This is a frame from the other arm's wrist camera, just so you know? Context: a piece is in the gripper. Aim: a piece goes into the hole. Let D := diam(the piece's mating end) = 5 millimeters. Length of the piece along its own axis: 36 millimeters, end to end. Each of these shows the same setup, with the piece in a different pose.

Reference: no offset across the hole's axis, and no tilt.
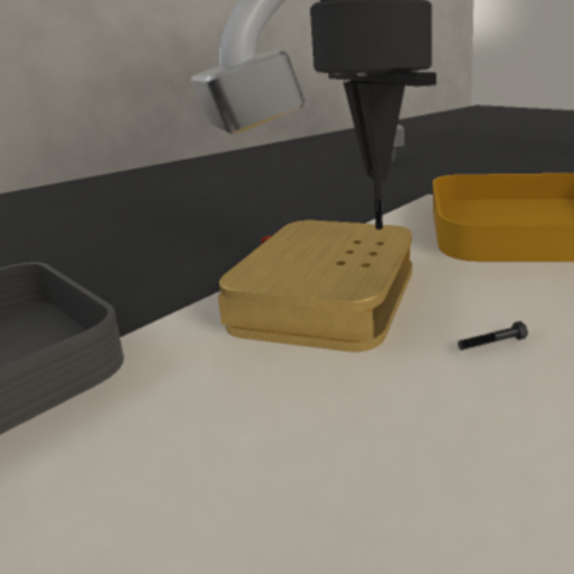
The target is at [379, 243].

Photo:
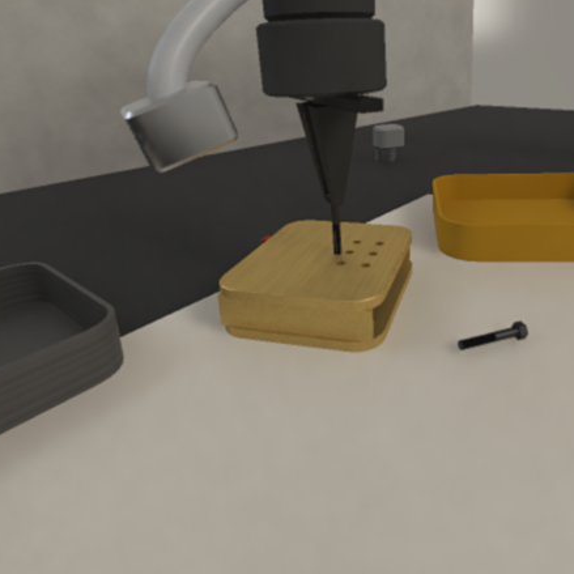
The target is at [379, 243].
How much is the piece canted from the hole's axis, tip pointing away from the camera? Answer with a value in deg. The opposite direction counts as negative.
0.0
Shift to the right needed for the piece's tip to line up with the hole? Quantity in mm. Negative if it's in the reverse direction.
25
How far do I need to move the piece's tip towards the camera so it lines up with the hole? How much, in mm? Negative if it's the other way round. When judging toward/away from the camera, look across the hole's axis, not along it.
-12
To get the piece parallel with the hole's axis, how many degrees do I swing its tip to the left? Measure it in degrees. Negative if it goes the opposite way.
0.0
